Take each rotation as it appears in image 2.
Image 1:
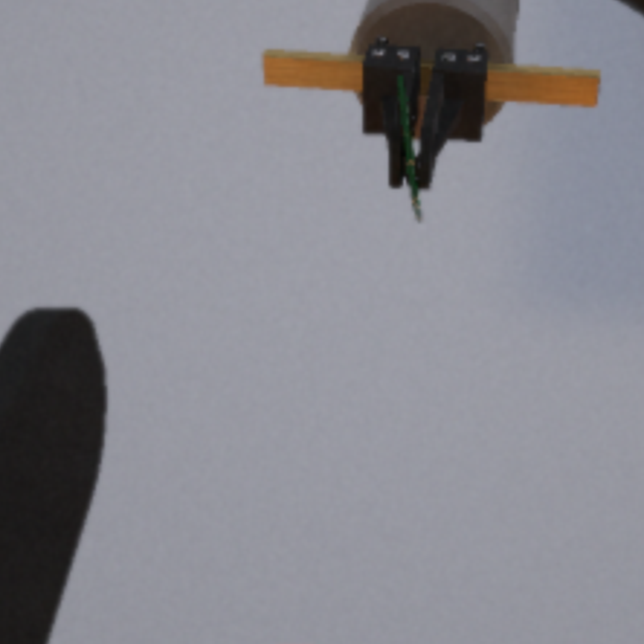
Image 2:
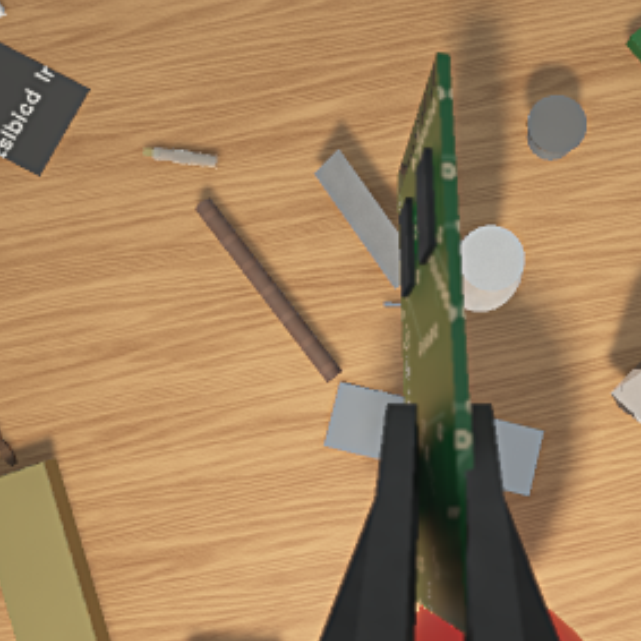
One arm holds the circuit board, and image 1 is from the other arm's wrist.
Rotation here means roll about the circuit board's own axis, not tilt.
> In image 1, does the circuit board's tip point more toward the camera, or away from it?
Toward
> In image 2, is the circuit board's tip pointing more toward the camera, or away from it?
Away
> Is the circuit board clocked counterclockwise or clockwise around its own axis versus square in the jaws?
Clockwise
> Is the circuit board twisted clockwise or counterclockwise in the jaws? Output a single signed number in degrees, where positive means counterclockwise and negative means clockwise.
-11.6
